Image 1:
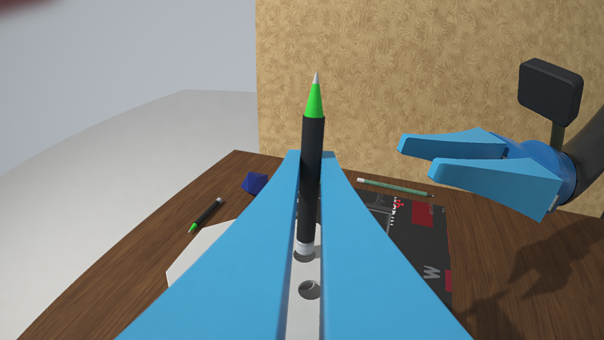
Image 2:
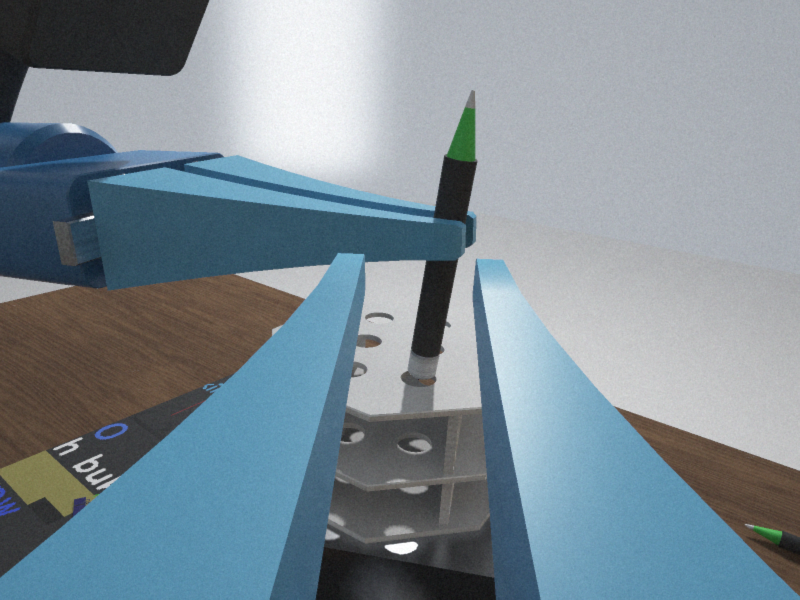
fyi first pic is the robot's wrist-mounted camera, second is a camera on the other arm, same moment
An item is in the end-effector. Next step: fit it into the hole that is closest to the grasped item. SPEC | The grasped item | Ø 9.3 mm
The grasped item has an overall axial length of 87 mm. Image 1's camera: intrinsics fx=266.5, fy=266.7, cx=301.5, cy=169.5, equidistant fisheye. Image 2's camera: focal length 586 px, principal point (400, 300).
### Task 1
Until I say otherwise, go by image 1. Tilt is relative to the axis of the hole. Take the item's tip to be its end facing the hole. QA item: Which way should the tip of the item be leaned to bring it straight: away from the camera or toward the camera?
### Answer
The tip should be leaned 6° away from the camera.
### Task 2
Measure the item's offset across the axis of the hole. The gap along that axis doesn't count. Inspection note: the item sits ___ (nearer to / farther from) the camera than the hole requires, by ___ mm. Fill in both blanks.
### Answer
Farther from, 1 mm
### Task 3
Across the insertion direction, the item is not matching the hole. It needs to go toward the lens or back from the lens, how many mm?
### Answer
Toward the lens, 1 mm.
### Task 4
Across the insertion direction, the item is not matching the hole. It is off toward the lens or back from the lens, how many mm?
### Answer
Back from the lens, 1 mm.
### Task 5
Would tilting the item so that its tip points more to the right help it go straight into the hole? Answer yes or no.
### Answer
yes
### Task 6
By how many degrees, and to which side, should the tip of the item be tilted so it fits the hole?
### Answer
2° to the right
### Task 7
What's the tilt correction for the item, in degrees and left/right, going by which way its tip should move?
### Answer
2° right
